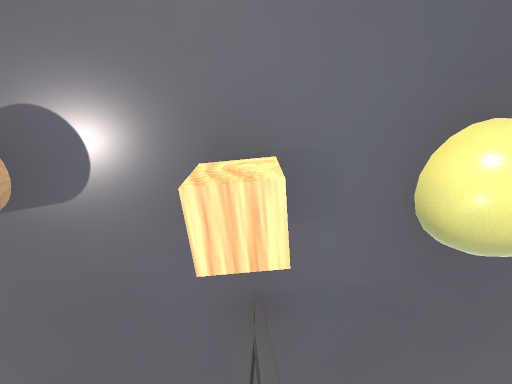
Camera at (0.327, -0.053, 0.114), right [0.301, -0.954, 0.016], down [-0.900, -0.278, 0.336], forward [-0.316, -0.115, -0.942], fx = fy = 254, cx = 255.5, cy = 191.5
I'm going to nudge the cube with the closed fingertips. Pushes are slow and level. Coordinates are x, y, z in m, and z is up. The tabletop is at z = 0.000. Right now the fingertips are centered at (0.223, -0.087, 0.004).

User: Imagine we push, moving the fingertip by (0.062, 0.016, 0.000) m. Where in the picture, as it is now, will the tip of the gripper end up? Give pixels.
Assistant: (261, 206)

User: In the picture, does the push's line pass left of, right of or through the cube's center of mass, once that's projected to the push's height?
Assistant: Right of it

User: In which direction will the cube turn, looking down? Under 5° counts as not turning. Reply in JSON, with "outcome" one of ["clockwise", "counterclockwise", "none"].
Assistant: {"outcome": "counterclockwise"}

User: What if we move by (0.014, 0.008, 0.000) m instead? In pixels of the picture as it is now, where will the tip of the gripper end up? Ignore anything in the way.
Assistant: (247, 289)

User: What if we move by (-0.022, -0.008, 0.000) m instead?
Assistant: (256, 344)
